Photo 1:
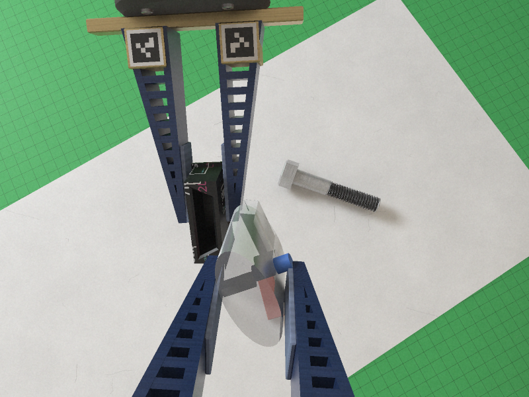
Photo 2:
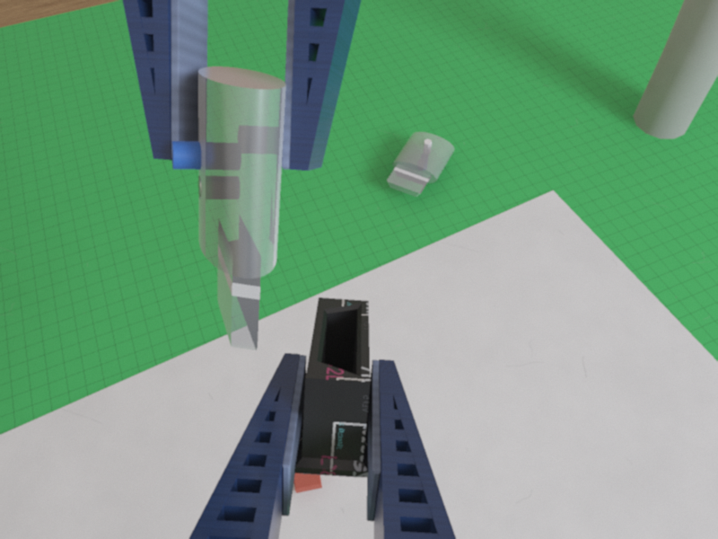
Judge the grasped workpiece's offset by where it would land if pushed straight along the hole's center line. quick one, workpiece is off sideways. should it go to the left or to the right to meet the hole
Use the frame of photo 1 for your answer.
to the left
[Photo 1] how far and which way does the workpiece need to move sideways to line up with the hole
26.2 mm left
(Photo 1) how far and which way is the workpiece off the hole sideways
26.2 mm right
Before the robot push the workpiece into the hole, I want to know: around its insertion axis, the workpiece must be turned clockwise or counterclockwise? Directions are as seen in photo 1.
Clockwise
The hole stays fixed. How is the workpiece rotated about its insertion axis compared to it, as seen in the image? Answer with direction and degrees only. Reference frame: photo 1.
counterclockwise 20 degrees
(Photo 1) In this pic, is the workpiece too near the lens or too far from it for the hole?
Too near
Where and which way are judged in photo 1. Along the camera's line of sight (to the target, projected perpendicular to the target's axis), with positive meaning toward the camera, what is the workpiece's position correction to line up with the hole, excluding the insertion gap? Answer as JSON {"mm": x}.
{"mm": -7.7}
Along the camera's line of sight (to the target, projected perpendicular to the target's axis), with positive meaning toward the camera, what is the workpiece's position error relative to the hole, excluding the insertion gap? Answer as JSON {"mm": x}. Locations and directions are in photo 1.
{"mm": 7.7}
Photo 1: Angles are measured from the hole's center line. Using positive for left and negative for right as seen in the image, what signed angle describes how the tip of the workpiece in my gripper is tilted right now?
-2°
